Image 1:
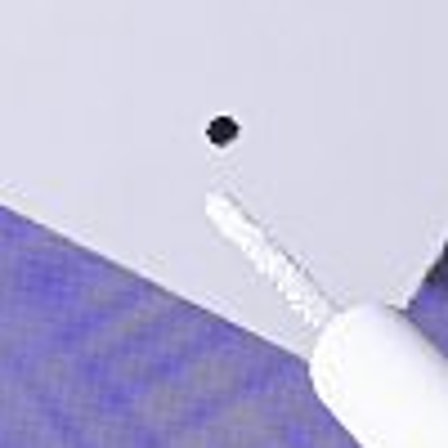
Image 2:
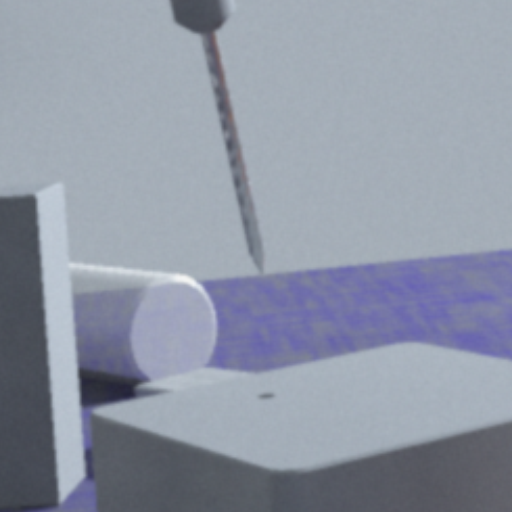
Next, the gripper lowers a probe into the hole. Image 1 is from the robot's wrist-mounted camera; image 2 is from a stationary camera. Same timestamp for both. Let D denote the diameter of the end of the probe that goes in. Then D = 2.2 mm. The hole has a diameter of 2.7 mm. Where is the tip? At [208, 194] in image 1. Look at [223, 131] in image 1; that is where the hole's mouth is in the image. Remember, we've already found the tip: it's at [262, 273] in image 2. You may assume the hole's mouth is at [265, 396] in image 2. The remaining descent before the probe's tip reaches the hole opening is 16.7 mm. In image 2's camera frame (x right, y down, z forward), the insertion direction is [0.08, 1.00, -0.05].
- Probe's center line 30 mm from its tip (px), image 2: [218, 74]

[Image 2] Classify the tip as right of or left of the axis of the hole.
Right
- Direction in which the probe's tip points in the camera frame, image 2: [0.18, 0.94, 0.29]
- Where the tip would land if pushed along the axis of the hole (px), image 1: [223, 120]

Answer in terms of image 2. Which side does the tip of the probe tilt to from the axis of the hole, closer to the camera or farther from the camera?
Farther
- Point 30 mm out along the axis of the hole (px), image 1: [196, 272]
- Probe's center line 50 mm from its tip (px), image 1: [429, 422]
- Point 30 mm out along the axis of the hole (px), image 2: [247, 176]
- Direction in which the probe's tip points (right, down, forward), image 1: [-0.36, -0.32, 0.88]

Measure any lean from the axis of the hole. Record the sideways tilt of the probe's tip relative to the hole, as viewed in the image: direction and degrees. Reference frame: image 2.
Right, 7°

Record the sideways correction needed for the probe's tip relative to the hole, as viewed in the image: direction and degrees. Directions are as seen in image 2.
Left, 7°
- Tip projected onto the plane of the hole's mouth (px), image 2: [271, 396]

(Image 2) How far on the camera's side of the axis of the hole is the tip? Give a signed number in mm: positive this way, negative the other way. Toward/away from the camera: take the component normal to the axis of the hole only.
0.5

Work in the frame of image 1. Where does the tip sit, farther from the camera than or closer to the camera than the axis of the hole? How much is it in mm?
Closer, 1.0 mm

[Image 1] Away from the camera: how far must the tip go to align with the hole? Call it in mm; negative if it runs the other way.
1.0
